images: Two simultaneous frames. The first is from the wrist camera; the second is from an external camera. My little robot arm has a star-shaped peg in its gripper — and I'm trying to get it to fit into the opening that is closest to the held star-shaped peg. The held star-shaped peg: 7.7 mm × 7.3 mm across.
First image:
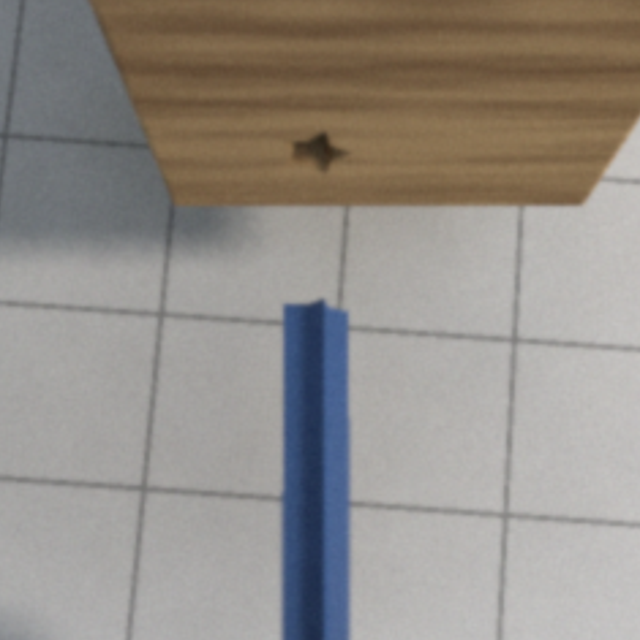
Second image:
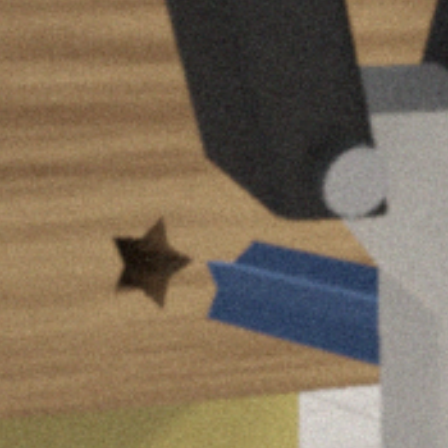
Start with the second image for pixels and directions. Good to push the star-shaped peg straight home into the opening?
Yes. It's lined up and straight, so push it straight in.
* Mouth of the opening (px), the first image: (314, 153)
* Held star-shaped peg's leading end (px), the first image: (313, 311)
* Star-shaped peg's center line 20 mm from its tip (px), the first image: (313, 484)
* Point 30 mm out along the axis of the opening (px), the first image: (314, 404)
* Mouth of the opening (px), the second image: (148, 263)
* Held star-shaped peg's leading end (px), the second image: (240, 287)
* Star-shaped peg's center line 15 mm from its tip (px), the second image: (322, 307)
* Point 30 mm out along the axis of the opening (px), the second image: (300, 301)
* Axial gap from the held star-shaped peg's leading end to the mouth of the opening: 19.1 mm
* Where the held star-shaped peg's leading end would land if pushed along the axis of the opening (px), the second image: (147, 263)
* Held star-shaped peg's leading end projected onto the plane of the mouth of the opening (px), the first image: (313, 153)
